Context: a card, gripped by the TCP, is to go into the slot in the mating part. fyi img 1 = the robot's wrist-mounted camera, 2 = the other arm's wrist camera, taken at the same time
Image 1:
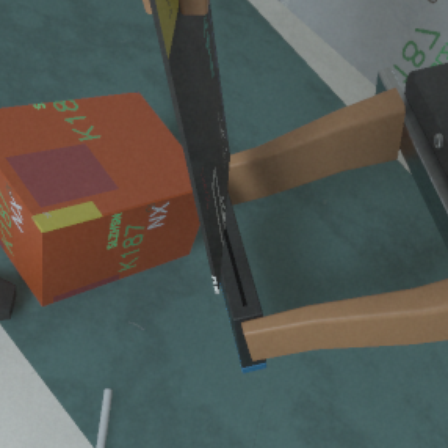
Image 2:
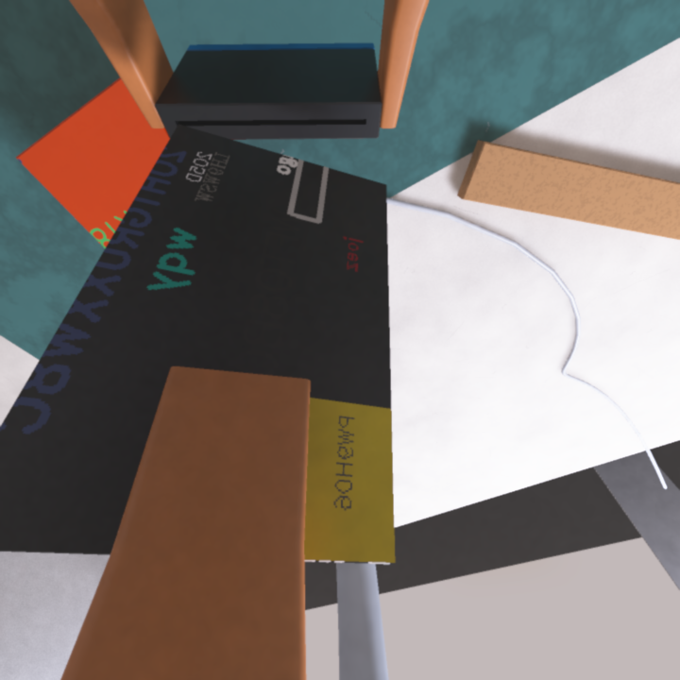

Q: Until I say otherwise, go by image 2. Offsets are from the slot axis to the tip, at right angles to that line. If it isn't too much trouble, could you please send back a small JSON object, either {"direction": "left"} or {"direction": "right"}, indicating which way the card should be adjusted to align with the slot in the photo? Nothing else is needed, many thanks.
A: {"direction": "left"}

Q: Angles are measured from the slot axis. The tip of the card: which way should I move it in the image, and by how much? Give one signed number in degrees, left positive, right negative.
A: 3.1°

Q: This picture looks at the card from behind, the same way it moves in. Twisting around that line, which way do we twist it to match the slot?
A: Counterclockwise.
